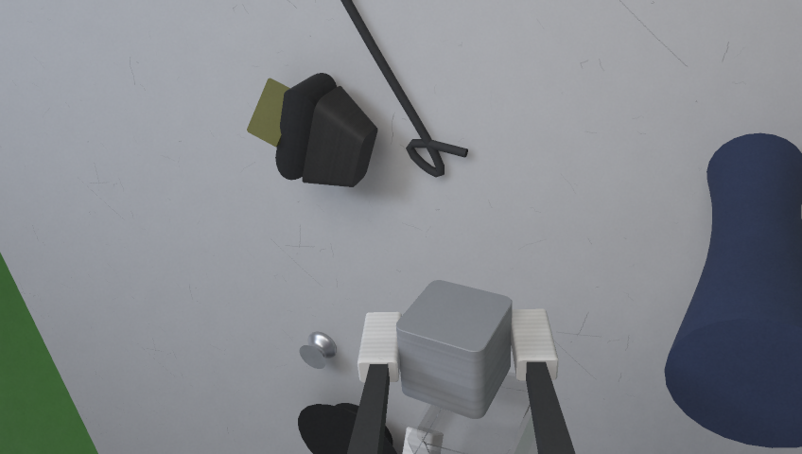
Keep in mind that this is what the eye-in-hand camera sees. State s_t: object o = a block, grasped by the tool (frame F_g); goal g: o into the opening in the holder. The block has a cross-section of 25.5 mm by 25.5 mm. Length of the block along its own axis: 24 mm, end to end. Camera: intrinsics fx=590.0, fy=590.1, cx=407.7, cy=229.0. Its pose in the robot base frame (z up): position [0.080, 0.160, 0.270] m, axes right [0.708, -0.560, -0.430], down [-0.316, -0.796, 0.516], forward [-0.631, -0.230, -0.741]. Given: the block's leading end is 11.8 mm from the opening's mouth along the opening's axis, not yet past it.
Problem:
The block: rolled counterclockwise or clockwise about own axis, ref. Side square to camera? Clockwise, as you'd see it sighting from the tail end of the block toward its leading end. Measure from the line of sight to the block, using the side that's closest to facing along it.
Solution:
clockwise
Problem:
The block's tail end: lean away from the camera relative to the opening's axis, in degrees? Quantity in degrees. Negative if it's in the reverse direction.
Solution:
-3
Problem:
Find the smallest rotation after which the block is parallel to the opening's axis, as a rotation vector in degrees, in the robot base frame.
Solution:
[5, -3, 13]
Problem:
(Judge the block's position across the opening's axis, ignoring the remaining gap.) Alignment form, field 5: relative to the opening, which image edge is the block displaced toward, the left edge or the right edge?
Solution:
Left edge
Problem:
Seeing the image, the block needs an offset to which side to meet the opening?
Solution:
The right
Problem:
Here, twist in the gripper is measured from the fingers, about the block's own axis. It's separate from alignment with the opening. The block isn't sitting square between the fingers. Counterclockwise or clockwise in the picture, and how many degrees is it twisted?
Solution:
Clockwise, 25°
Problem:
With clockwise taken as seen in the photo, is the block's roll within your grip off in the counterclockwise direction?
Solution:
No
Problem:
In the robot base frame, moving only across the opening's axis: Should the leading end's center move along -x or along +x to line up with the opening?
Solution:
+x
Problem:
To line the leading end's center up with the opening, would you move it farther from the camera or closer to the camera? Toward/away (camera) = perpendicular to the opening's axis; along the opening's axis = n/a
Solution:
closer
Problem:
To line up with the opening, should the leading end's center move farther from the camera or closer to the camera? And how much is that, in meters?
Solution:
closer, 0.0030 m
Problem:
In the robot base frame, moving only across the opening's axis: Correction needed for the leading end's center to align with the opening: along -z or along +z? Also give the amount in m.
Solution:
+z, 0.0013 m
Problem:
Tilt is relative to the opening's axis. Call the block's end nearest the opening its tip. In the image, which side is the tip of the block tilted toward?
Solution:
Left
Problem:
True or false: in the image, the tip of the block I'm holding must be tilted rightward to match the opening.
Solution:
True
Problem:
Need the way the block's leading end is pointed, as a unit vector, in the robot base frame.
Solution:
[-0.54, -0.84, 0.06]
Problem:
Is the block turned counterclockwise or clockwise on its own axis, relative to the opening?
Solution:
counterclockwise
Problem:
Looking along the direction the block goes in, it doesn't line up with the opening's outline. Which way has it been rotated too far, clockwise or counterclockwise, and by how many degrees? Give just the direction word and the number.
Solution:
counterclockwise 2
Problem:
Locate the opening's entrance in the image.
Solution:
[476, 410]
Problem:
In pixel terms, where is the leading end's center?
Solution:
[457, 377]
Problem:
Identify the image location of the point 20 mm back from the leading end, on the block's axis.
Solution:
[455, 324]
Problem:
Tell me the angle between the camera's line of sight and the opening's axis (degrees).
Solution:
44°
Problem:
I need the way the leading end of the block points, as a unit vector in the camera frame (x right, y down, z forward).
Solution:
[0.06, 0.87, 0.49]
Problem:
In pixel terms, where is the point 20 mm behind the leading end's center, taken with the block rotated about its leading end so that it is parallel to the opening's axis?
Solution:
[437, 326]
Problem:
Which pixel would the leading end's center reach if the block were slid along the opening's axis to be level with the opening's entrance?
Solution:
[467, 405]
